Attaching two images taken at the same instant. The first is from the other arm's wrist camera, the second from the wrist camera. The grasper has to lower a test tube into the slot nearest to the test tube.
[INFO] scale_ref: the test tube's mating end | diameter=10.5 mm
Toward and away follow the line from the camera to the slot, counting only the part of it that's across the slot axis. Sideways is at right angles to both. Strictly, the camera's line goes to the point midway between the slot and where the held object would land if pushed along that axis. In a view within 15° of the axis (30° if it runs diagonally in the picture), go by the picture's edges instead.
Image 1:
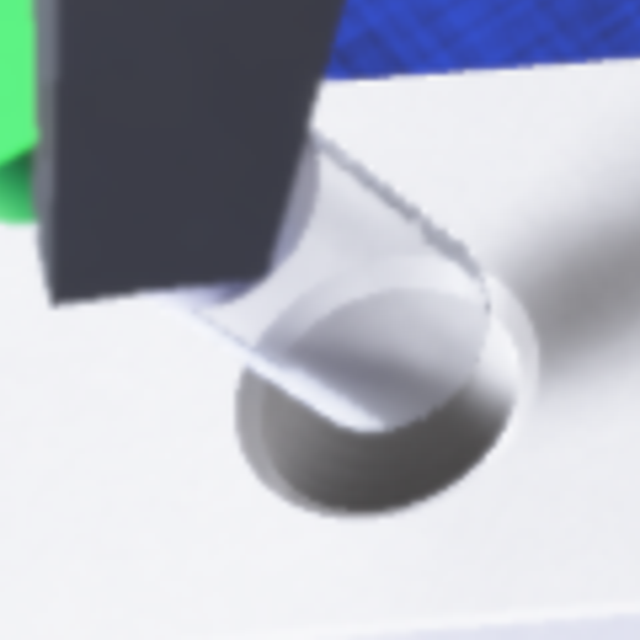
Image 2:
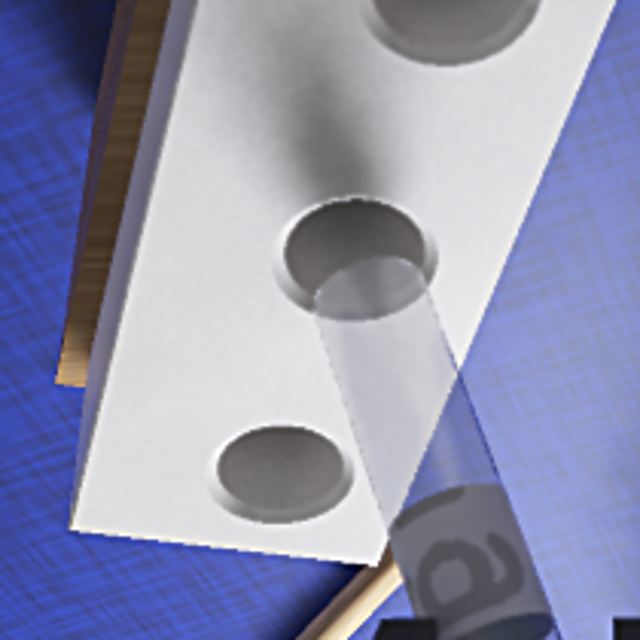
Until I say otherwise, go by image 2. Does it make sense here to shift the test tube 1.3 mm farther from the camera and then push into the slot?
Not yet. Swing the test tube's back end 14 deg left and 16 deg closer to the camera, pivoting on its tip. Then make that move, and guide it straight in.
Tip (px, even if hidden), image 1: [397, 329]
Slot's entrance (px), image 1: [386, 384]
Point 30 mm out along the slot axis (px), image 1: [277, 20]
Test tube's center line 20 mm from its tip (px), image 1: [241, 217]
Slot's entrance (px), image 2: [355, 261]
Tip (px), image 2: [366, 288]
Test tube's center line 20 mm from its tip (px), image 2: [434, 478]
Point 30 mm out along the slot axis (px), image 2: [367, 509]
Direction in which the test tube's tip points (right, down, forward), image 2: [-0.34, -0.79, 0.50]
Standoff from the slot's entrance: 5.2 mm
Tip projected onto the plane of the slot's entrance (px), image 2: [363, 250]
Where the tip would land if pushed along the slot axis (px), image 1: [415, 388]
